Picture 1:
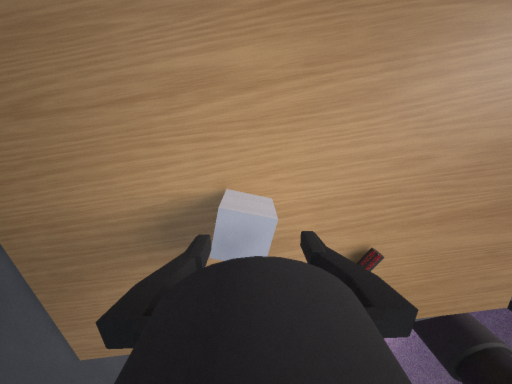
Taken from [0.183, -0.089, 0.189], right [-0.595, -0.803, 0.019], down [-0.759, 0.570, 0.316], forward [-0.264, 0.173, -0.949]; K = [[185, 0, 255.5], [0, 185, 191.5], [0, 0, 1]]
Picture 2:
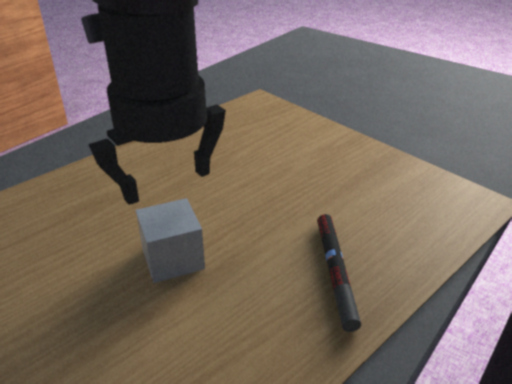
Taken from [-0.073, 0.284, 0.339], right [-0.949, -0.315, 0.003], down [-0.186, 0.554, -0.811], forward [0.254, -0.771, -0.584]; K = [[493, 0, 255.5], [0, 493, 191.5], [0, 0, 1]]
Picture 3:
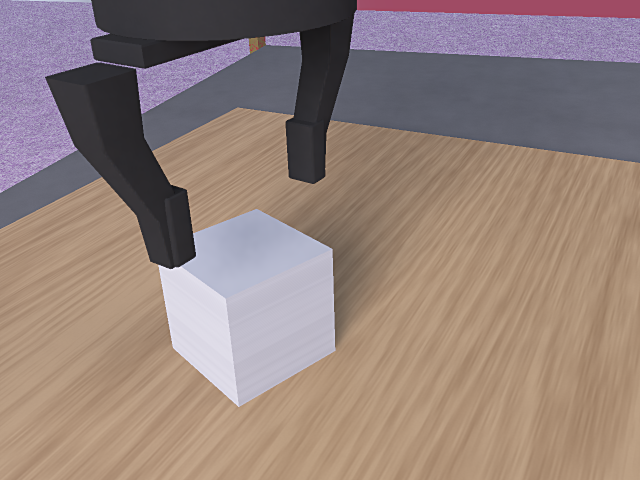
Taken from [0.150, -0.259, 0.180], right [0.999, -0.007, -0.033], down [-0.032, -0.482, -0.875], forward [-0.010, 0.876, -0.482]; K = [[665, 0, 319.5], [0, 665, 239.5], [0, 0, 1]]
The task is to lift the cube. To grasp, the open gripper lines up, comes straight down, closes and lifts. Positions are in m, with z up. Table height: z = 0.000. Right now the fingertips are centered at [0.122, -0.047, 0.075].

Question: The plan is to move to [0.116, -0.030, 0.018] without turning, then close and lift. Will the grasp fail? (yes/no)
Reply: no

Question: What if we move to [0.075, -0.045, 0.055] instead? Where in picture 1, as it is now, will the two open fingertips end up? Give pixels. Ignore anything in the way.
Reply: [249, 265] and [321, 263]

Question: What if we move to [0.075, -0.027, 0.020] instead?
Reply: [236, 251] and [295, 249]
